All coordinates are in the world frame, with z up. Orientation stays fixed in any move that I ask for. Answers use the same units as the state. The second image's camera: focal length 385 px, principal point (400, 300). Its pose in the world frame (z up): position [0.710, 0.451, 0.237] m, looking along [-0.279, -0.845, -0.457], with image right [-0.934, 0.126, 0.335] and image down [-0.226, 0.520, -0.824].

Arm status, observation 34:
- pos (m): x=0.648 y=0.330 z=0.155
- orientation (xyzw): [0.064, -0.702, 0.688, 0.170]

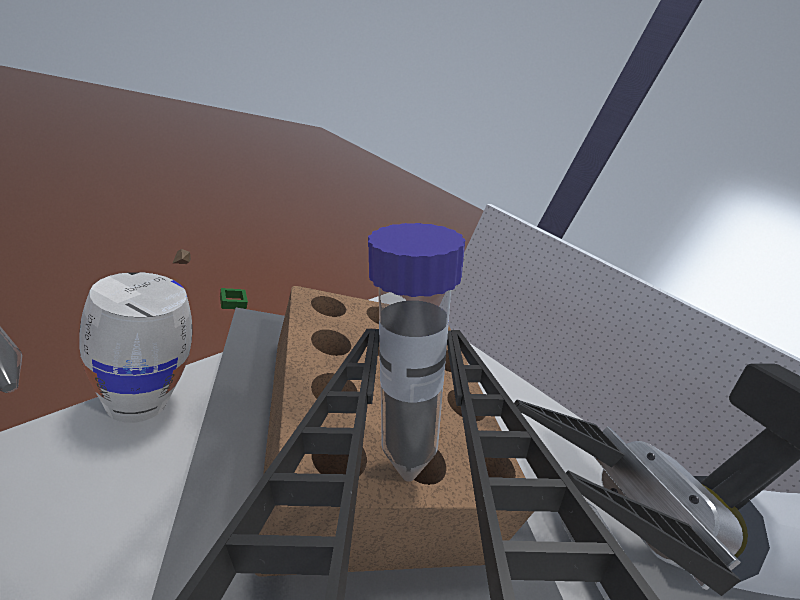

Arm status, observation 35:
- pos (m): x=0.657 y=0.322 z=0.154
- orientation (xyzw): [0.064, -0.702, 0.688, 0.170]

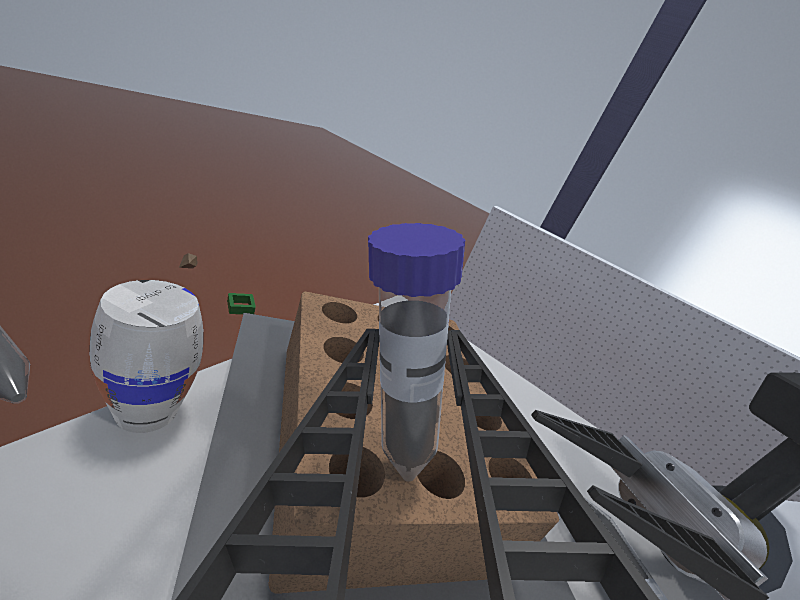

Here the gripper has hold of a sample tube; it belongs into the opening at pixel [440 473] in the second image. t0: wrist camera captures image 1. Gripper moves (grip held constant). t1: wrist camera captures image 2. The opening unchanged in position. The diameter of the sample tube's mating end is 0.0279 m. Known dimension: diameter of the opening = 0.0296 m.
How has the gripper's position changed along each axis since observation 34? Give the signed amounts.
x=0.009 y=-0.008 z=-0.001
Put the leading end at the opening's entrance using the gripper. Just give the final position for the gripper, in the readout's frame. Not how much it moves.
x=0.637 y=0.317 z=0.153
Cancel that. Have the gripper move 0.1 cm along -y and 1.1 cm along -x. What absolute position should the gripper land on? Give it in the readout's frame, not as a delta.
x=0.646 y=0.321 z=0.154
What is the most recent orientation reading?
[0.064, -0.702, 0.688, 0.170]
